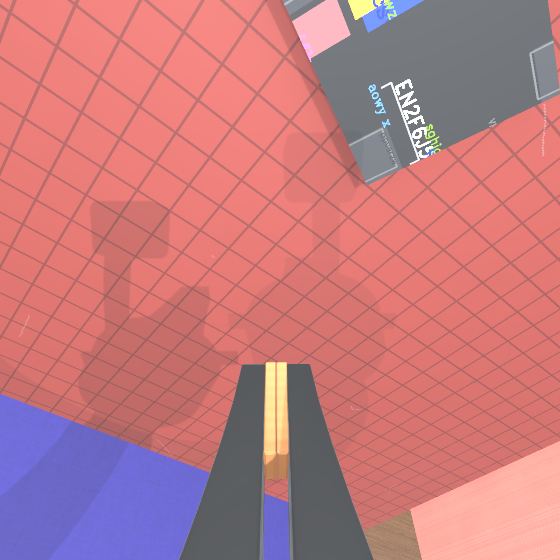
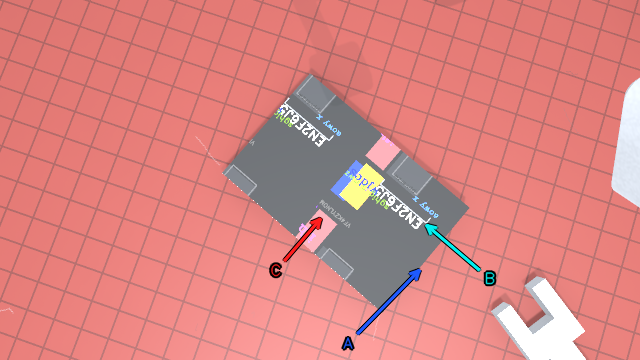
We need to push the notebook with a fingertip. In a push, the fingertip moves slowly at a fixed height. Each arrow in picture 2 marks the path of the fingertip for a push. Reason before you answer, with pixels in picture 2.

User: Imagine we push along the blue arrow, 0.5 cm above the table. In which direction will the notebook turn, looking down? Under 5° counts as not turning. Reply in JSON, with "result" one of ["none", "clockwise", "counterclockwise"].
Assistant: Center of mass: [344, 190]
Path: [358, 333] to [418, 270]
Looking along the push, its line passes 7.7 cm right of the center of mass.
Pushing on the right turns it counterclockwise.
Answer: {"result": "counterclockwise"}
